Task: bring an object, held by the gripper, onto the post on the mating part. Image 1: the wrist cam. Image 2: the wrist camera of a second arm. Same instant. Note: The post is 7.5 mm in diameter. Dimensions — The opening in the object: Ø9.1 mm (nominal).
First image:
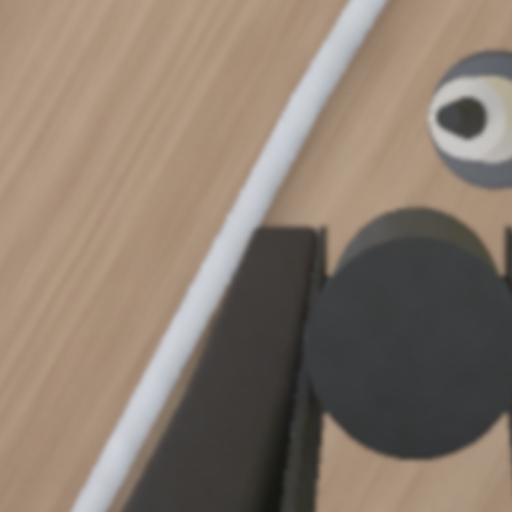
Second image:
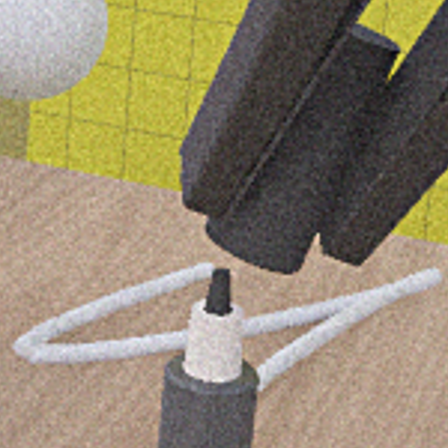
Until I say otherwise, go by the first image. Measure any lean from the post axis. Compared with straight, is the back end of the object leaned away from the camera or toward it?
Toward the camera
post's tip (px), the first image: [448, 117]
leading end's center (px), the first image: [415, 291]
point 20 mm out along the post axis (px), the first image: [364, 113]
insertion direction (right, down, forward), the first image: [0.31, 0.15, 0.94]
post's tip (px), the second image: [221, 270]
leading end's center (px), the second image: [251, 249]
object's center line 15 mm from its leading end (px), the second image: [301, 137]
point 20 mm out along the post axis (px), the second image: [236, 121]
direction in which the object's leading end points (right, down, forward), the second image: [-0.38, 0.90, 0.20]
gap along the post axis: 8 mm
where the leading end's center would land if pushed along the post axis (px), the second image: [245, 312]
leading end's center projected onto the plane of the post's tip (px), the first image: [447, 282]
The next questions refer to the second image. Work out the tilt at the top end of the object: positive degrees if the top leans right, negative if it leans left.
+18°
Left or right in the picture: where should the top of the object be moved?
Left
